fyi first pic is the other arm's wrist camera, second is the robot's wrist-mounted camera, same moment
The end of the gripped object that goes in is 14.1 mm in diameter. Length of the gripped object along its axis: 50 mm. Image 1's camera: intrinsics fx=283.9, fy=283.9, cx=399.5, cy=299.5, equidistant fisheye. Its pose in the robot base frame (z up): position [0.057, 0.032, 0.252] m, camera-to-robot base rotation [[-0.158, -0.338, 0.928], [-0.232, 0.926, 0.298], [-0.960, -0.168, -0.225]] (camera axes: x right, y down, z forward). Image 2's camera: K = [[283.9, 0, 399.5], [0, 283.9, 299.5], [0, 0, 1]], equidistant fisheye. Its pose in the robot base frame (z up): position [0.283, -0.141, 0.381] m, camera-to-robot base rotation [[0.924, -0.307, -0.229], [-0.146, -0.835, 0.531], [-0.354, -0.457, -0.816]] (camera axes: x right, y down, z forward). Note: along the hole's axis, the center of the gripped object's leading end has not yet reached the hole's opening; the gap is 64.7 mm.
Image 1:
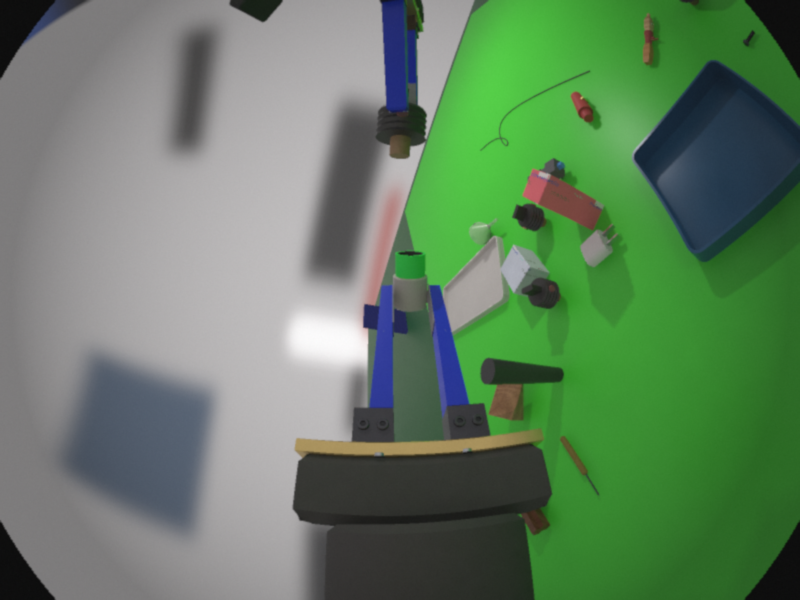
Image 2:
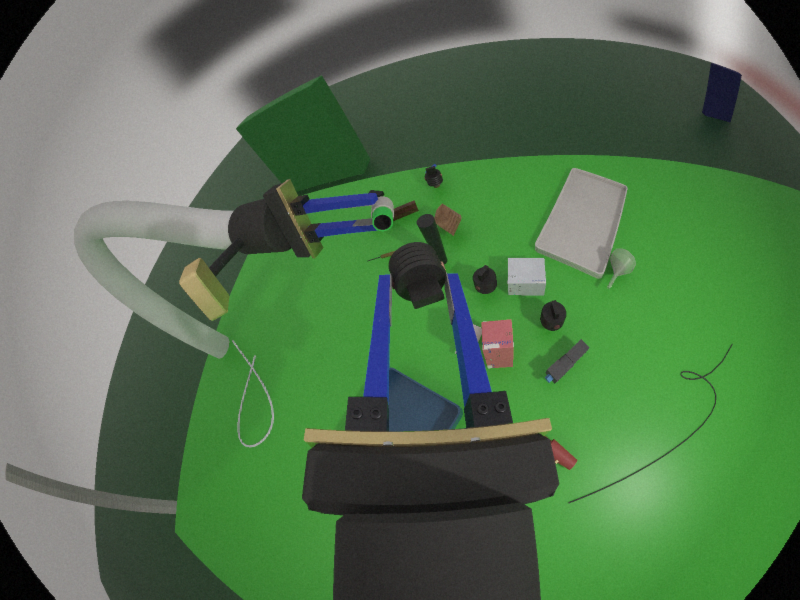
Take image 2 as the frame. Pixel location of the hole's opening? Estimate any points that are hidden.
(382, 222)
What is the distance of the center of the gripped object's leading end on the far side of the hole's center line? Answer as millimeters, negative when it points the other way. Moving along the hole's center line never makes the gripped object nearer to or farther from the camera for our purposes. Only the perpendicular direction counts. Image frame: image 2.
-10
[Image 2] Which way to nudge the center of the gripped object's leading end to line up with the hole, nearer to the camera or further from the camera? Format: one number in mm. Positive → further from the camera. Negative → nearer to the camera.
10
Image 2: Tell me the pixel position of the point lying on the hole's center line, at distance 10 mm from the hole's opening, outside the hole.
(382, 227)
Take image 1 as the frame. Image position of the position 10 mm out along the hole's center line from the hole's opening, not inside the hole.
(410, 237)
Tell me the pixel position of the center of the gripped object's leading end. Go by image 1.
(399, 156)
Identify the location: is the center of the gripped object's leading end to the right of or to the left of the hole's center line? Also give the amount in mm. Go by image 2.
19 mm right
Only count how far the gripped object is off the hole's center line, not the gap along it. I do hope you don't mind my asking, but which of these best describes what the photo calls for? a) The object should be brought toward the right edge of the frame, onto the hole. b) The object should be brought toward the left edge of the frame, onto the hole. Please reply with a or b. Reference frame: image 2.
b
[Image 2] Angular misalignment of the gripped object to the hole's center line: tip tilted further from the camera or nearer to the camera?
nearer
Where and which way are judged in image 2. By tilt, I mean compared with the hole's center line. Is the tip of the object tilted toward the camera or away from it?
toward
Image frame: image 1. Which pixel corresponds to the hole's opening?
(410, 253)
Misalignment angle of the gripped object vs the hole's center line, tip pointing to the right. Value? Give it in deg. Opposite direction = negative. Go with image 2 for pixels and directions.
-9
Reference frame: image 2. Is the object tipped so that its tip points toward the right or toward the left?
Its tip points toward the left.
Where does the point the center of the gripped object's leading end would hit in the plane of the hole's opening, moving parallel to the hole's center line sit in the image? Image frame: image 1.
(399, 248)
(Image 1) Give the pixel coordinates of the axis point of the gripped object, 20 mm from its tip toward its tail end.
(401, 130)
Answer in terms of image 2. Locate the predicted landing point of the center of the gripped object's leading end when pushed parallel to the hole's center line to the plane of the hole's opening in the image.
(402, 211)
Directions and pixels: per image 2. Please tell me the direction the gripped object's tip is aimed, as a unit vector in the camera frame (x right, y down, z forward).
[-0.22, -0.71, 0.67]
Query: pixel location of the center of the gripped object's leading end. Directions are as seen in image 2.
(408, 251)
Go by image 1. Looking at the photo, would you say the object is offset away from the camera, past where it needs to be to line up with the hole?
Yes
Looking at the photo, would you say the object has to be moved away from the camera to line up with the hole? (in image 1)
No
